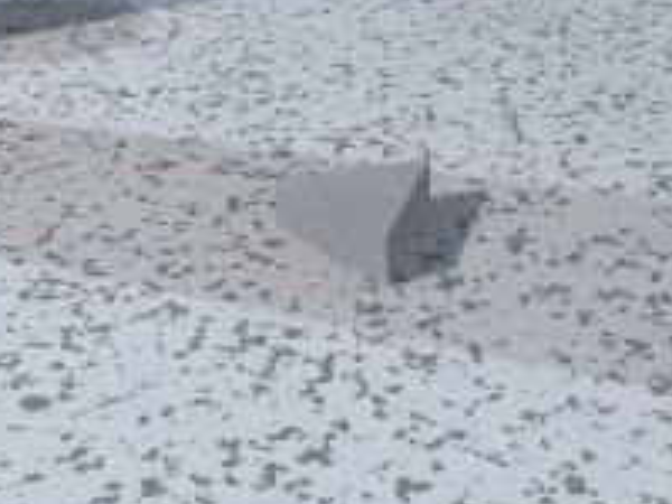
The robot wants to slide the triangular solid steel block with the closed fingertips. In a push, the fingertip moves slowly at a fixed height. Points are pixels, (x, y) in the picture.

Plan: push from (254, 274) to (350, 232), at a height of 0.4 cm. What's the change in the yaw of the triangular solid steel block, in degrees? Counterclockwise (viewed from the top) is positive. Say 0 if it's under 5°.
0

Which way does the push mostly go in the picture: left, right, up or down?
right
